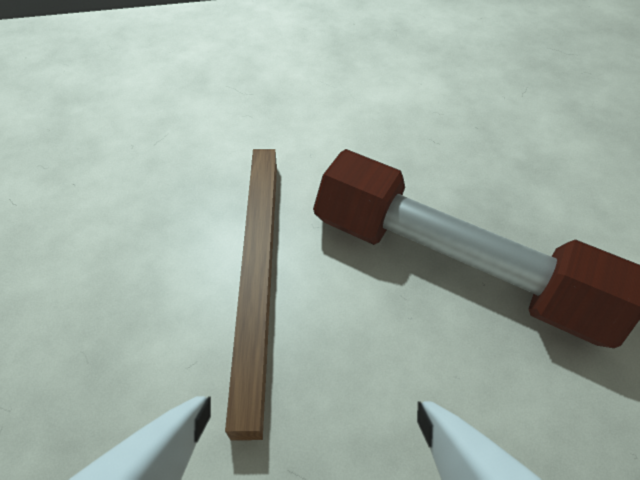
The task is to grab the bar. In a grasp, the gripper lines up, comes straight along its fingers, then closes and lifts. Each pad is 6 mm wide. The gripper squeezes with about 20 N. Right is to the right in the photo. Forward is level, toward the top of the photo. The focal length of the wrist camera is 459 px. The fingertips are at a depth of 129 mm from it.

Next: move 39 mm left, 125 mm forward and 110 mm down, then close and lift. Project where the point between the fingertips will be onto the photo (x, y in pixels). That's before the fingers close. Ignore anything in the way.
[252, 258]

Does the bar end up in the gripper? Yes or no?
Yes

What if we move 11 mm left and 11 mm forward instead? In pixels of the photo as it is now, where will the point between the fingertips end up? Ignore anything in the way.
[276, 369]

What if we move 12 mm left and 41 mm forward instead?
[279, 282]

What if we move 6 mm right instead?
[336, 409]
